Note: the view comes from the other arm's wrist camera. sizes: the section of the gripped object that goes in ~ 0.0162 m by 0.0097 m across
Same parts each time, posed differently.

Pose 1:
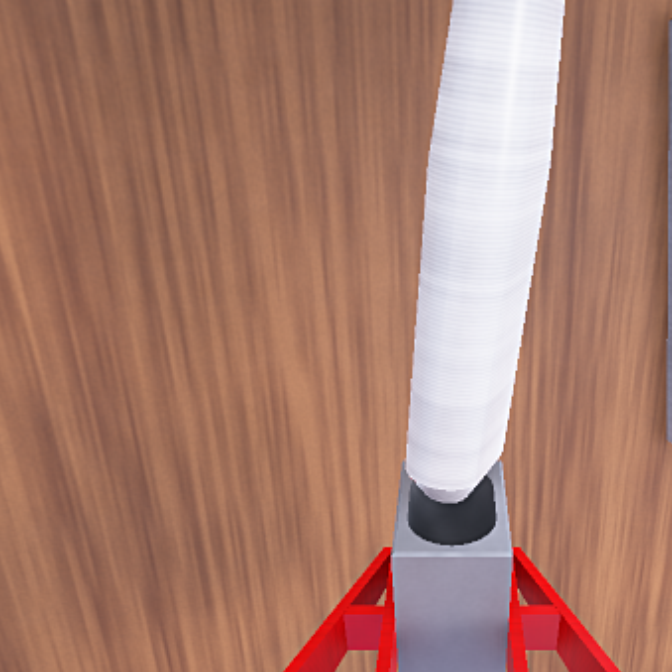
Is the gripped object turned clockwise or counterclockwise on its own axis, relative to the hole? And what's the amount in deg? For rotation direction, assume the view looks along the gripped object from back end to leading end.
clockwise, 24 degrees
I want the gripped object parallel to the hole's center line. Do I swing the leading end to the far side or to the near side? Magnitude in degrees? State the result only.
0 degrees
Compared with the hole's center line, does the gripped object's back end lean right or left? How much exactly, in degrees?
right, 6 degrees
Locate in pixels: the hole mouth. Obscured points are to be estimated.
(451,501)
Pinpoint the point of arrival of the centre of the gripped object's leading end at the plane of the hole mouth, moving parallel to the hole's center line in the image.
(452,492)
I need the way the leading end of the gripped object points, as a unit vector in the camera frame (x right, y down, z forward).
[-0.10, 0.83, 0.54]
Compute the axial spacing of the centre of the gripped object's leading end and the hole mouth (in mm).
1.7 mm

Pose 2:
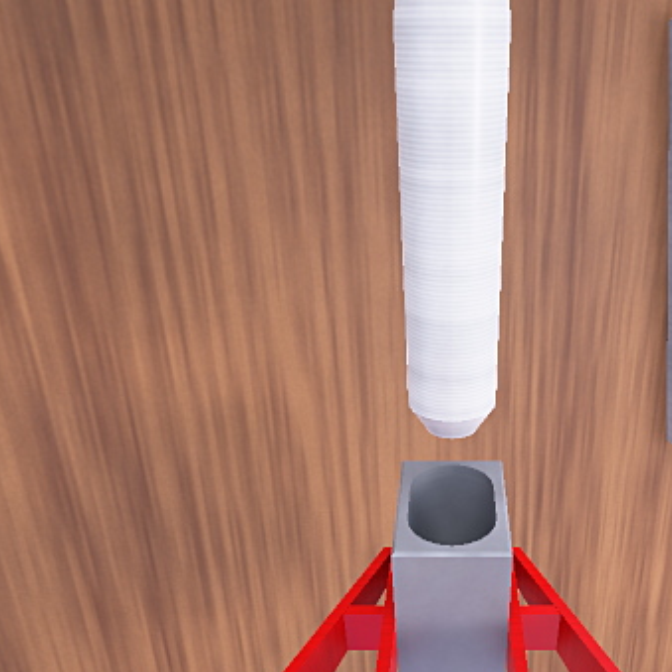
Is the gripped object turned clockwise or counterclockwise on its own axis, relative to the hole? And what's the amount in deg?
0 degrees
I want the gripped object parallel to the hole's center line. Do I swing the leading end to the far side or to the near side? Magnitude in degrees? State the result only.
0 degrees
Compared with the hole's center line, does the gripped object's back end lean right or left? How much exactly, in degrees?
0 degrees
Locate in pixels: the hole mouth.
(451,501)
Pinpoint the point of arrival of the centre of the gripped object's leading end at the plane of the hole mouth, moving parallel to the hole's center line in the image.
(451,501)
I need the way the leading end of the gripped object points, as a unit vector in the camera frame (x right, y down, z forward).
[0.00, 0.83, 0.55]
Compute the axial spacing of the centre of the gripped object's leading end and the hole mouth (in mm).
12.2 mm

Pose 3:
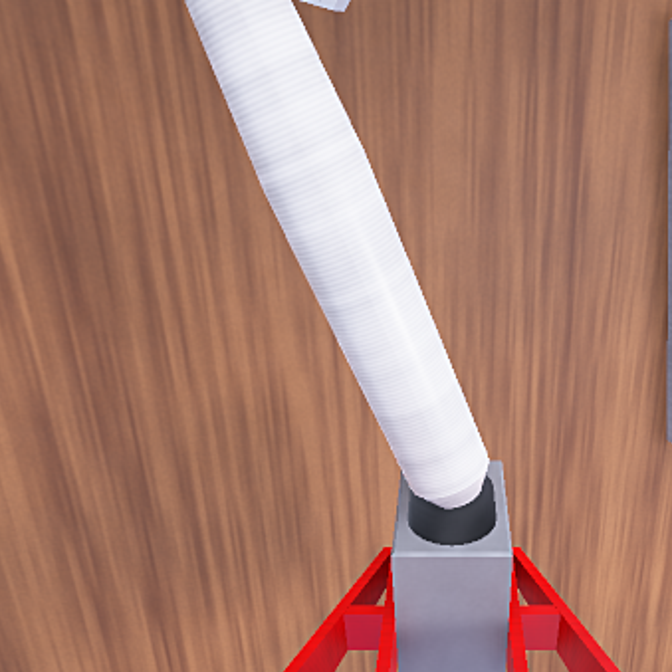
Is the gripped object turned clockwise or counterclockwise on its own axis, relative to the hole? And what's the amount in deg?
counterclockwise, 12 degrees
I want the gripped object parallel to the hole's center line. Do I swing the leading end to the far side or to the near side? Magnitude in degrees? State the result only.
0 degrees
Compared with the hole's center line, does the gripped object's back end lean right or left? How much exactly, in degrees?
left, 21 degrees
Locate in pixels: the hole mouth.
(451,501)
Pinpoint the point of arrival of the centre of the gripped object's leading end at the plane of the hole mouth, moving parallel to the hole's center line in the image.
(455,510)
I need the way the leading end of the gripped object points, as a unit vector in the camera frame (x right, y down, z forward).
[0.35, 0.78, 0.51]
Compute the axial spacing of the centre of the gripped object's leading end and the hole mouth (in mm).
3.9 mm

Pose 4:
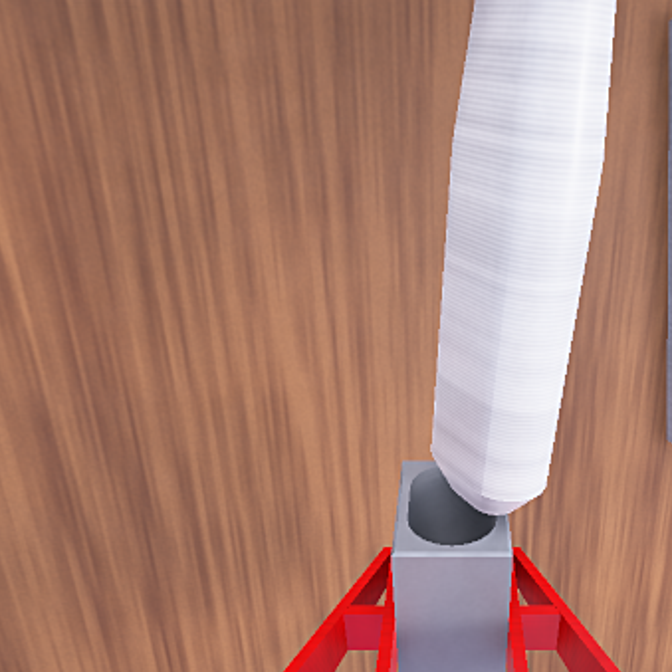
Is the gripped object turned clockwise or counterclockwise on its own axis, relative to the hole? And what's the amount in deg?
counterclockwise, 36 degrees
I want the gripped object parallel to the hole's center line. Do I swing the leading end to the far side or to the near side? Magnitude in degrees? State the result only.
far side, 2 degrees
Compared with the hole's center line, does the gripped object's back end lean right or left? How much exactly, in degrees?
right, 4 degrees
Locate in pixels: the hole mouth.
(451,501)
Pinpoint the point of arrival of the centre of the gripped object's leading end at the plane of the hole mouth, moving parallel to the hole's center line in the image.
(483,512)
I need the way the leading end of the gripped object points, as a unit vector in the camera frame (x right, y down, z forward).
[-0.08, 0.85, 0.53]
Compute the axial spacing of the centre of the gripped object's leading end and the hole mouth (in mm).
3.0 mm

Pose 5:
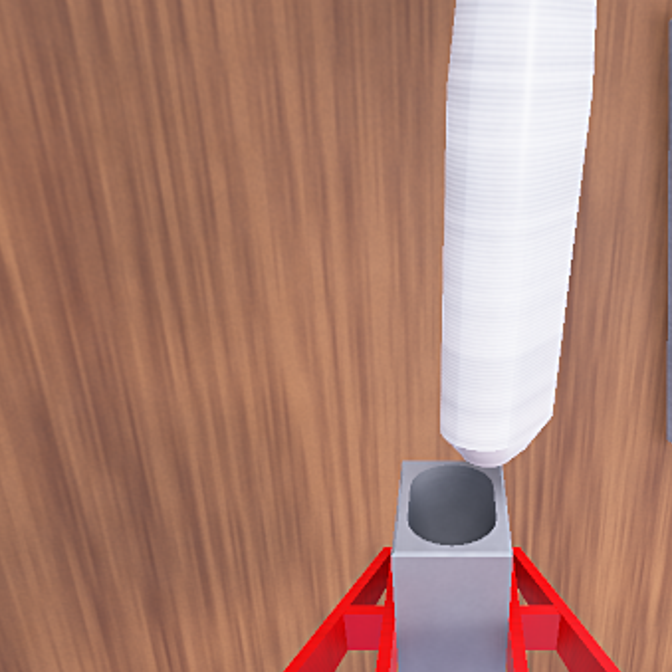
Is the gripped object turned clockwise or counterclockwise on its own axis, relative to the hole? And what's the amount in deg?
clockwise, 38 degrees
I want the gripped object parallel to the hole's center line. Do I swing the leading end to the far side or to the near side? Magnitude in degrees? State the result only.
0 degrees
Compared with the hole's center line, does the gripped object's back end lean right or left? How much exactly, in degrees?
right, 2 degrees
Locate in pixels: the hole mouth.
(451,501)
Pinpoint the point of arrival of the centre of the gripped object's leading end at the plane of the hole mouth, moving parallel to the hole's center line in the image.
(493,499)
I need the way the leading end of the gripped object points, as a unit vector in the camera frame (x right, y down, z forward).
[-0.03, 0.83, 0.55]
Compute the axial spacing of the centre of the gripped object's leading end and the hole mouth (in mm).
7.8 mm

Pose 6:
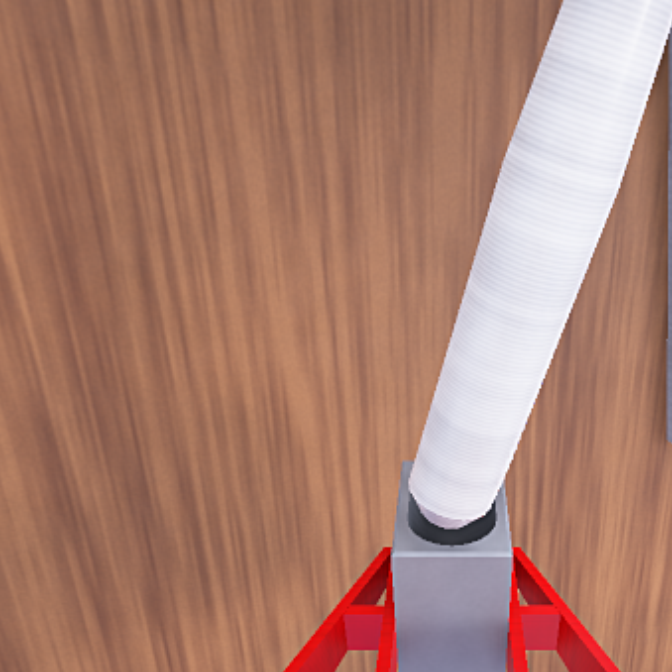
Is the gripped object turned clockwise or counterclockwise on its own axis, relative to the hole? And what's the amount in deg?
clockwise, 18 degrees
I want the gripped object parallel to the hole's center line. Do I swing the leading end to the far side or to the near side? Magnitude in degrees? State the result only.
near side, 2 degrees
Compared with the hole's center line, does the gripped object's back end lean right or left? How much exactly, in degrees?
right, 15 degrees
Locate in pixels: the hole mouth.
(451,501)
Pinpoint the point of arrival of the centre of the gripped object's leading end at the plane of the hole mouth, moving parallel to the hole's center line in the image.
(449,524)
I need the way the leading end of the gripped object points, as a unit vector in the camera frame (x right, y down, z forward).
[-0.27, 0.79, 0.56]
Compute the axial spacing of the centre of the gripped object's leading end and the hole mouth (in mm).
3.1 mm

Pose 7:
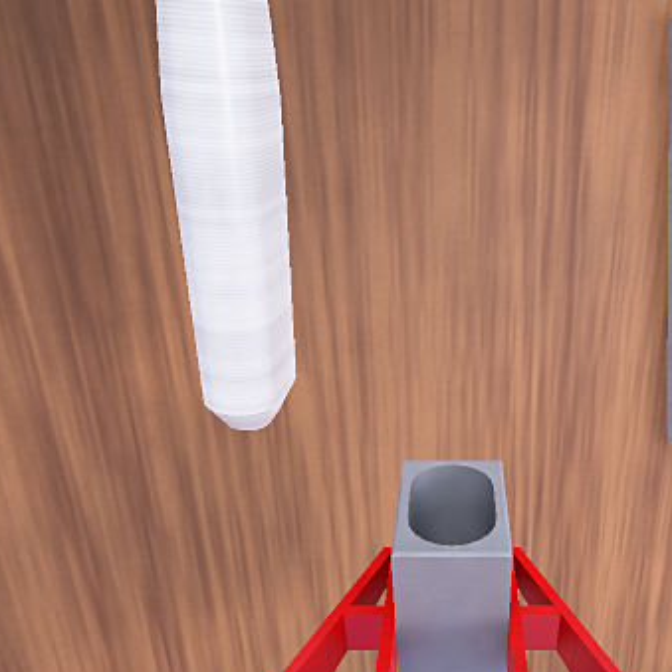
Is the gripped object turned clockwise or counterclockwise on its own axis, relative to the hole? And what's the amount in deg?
clockwise, 6 degrees
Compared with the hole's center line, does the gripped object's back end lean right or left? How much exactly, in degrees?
right, 4 degrees
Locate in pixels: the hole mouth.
(451,501)
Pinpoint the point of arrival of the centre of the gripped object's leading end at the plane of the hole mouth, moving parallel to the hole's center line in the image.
(261,453)
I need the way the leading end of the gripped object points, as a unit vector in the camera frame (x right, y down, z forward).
[-0.08, 0.83, 0.55]
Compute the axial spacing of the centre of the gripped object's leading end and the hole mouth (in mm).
6.5 mm

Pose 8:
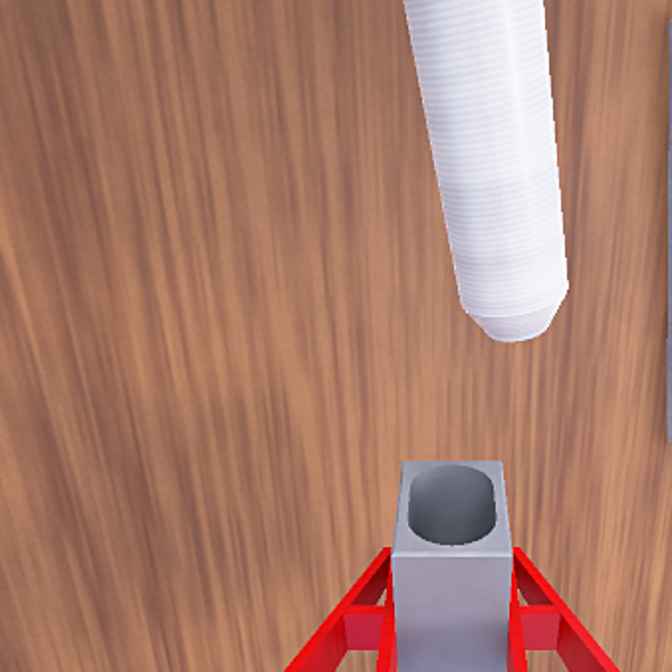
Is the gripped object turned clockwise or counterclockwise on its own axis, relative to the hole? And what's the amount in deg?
0 degrees
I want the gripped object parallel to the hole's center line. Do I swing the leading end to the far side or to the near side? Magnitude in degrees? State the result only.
near side, 4 degrees
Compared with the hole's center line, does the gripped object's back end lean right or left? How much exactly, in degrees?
left, 10 degrees
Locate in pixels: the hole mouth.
(451,501)
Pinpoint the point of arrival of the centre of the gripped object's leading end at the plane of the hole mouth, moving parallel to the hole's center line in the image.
(504,536)
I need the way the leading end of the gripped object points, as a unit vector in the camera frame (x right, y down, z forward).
[0.19, 0.78, 0.60]
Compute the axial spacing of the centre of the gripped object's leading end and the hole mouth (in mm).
27.1 mm
